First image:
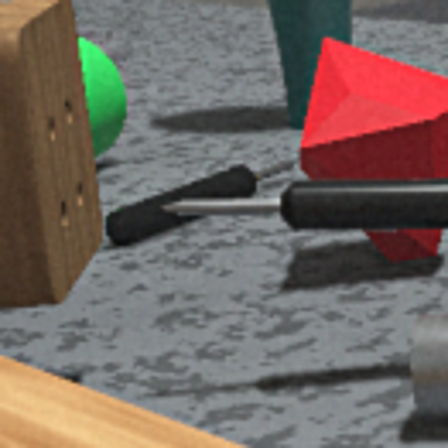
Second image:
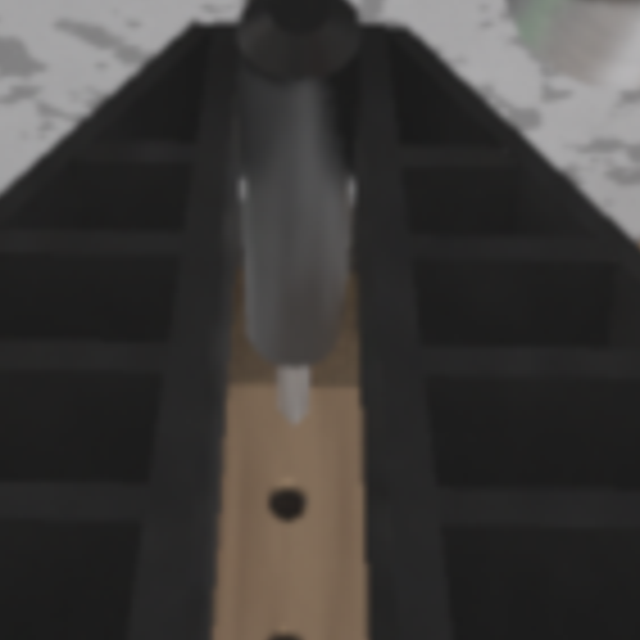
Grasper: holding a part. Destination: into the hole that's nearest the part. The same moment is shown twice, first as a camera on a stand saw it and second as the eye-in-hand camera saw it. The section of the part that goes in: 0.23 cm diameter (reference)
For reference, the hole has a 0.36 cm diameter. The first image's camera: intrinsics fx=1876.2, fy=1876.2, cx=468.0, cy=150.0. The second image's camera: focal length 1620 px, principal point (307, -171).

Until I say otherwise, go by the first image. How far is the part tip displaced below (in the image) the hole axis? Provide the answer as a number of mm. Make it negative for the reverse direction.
3.3
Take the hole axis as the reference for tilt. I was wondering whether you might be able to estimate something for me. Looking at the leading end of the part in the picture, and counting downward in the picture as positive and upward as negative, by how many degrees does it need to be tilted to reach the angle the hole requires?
+4°
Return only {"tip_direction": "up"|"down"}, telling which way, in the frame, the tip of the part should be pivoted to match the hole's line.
{"tip_direction": "down"}
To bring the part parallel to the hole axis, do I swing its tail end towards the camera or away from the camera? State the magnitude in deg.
Towards, 2 degrees
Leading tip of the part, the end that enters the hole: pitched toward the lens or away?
Toward the lens
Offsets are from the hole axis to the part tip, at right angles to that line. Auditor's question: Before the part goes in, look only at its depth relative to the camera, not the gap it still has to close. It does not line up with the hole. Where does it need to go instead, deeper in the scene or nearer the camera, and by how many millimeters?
Nearer the camera, 0.6 mm
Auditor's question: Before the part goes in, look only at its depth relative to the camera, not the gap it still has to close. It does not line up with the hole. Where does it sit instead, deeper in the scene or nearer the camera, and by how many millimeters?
Deeper in the scene, 0.6 mm
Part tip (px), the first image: (160, 208)
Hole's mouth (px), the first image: (80, 192)
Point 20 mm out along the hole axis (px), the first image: (218, 179)
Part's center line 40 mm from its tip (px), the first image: (436, 203)
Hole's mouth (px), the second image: (287, 501)
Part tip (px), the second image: (293, 423)
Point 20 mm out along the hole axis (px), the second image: (294, 431)
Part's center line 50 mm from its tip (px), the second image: (298, 103)
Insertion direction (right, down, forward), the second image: [-0.04, 0.61, 0.79]
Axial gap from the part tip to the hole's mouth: 11.2 mm
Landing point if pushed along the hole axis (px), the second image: (289, 462)
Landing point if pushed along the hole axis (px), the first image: (83, 215)
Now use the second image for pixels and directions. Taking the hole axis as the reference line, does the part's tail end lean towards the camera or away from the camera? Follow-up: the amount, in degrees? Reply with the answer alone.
Away, 5 degrees
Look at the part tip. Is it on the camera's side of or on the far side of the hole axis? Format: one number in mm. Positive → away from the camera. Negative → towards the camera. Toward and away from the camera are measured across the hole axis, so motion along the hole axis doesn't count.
3.4
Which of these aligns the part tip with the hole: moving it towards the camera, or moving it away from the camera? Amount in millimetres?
Towards, 3.4 mm
